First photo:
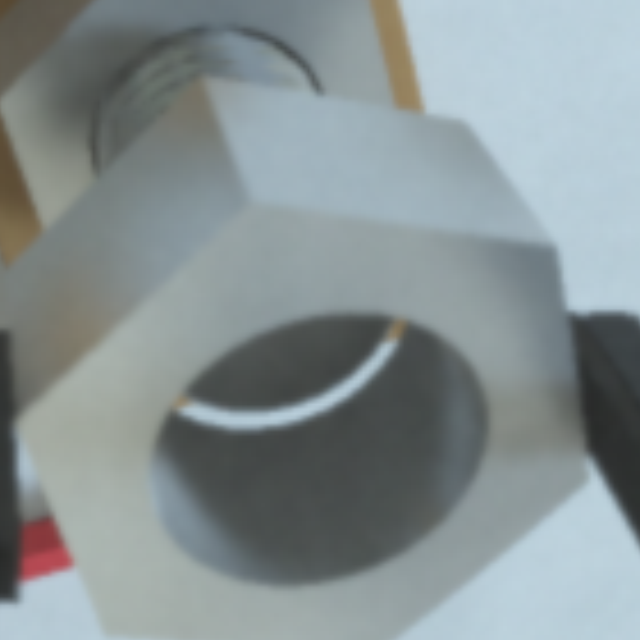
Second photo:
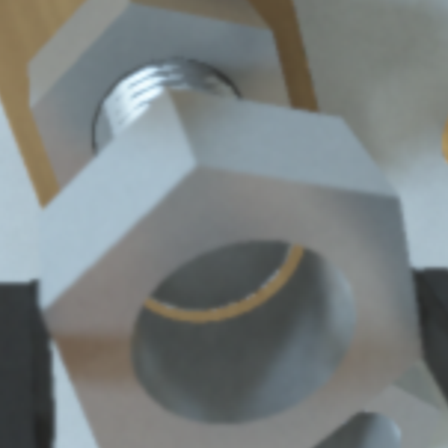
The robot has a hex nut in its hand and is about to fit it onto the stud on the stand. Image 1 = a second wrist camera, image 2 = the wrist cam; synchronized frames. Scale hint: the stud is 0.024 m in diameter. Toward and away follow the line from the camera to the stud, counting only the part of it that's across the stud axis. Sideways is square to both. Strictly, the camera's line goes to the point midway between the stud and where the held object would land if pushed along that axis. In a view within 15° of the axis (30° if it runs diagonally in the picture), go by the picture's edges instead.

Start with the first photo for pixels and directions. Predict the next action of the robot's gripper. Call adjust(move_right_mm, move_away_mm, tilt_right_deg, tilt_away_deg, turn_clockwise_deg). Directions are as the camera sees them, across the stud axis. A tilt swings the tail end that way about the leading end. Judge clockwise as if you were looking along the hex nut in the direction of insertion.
adjust(0.2, 0.2, 0, 0, 0)

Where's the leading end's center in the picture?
(268, 307)

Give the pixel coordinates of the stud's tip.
(271, 306)

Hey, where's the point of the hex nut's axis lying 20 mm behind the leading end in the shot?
(321, 455)

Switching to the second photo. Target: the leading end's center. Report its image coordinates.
(211, 241)

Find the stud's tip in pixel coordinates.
(209, 239)

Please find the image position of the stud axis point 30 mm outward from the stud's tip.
(262, 393)

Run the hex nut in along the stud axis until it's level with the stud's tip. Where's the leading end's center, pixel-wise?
(211, 240)

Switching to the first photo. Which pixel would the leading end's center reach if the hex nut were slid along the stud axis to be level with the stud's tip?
(268, 305)

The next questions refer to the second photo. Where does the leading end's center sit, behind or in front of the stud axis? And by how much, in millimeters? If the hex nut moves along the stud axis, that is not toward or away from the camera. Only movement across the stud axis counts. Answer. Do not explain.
behind, 0.2 mm

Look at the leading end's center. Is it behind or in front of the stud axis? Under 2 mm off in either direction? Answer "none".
none
